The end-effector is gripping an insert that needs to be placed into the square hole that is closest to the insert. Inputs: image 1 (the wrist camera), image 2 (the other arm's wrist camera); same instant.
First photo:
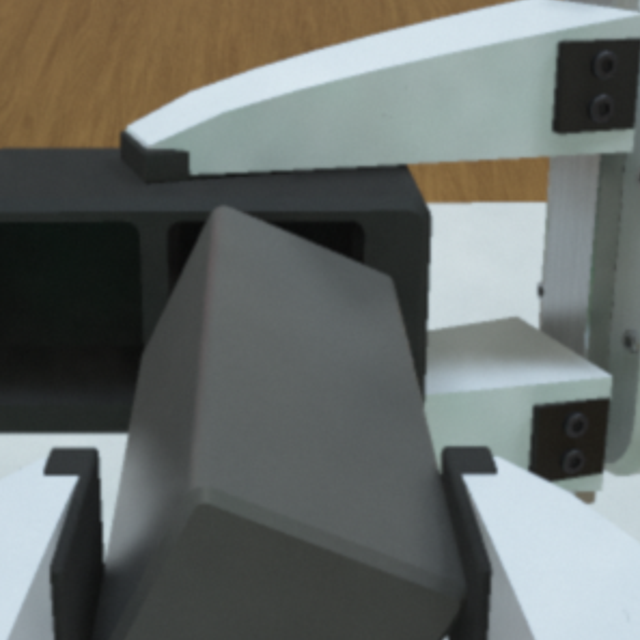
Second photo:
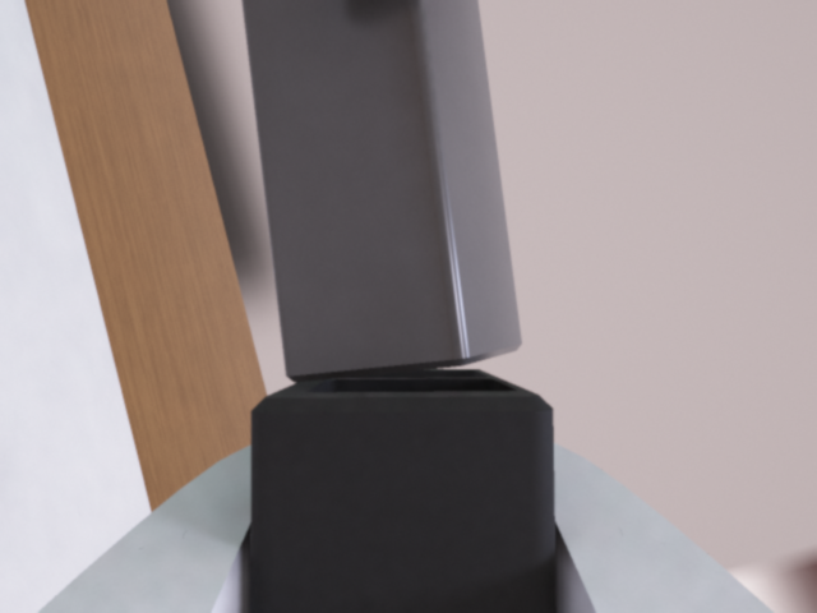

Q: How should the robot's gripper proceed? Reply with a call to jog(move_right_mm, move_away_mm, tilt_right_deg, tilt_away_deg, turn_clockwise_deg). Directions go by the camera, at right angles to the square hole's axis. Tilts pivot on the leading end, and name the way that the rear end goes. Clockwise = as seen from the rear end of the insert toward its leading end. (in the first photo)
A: jog(0.0, 0.1, -1, -7, -25)
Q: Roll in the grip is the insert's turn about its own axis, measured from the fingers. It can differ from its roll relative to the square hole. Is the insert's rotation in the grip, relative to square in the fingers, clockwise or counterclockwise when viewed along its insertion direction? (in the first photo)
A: Clockwise
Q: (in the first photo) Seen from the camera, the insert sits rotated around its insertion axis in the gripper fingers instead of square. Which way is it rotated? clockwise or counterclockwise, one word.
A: clockwise
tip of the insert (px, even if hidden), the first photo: (266, 320)
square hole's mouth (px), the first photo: (266, 314)
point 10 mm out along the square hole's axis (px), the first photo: (266, 335)
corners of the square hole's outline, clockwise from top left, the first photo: (166, 221), (365, 220), (361, 403), (171, 404)
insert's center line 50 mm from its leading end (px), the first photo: (268, 490)
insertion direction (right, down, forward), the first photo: [0.00, -0.31, 0.95]
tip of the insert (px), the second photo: (411, 365)
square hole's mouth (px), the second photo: (410, 384)
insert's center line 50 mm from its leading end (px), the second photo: (377, 89)
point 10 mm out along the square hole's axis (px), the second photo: (410, 328)
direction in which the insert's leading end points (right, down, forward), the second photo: [0.12, 0.99, -0.03]
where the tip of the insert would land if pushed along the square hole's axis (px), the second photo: (411, 384)
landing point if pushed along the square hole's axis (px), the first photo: (266, 313)
